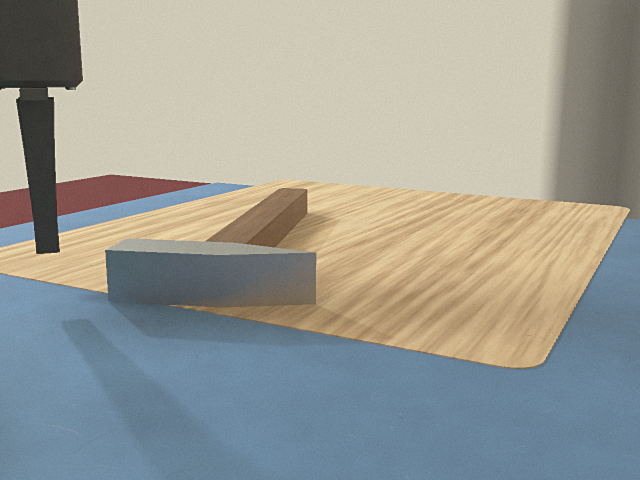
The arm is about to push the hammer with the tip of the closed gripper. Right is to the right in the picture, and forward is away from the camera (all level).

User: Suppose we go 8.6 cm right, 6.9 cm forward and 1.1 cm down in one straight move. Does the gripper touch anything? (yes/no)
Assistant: yes
